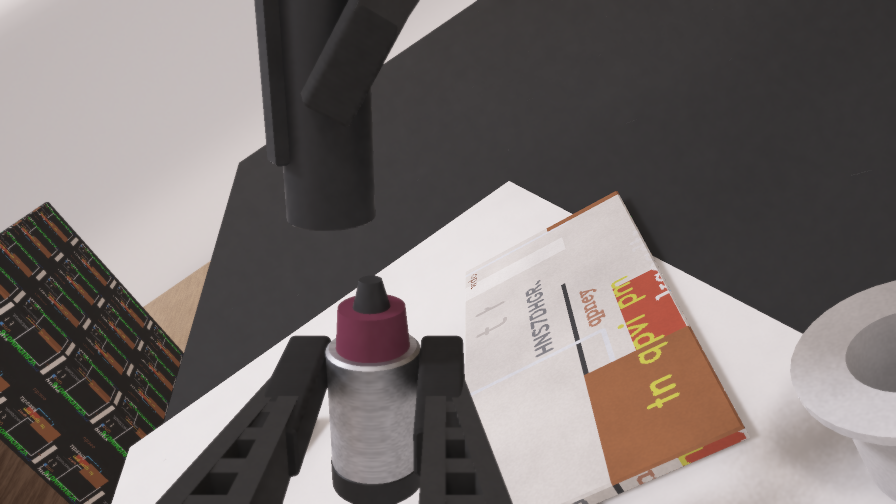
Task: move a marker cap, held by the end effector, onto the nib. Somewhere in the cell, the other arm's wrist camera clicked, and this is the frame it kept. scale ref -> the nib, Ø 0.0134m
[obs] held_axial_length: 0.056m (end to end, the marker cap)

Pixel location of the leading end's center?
(331, 218)
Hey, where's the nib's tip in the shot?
(370, 279)
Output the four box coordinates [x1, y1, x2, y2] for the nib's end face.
[359, 275, 382, 283]
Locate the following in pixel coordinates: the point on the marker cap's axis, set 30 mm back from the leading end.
(322, 50)
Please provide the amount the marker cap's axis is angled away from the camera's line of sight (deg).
74°
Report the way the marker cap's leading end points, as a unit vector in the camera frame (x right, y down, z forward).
[0.00, 0.94, 0.33]
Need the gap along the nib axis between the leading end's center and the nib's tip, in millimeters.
8.0 mm
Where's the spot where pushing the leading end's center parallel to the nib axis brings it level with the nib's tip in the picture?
(333, 258)
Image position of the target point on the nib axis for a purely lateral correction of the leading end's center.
(368, 236)
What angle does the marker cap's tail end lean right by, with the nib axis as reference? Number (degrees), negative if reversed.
0
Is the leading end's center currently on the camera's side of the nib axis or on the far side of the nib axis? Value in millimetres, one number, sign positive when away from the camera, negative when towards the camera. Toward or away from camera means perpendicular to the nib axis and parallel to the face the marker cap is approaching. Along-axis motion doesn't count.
11.6
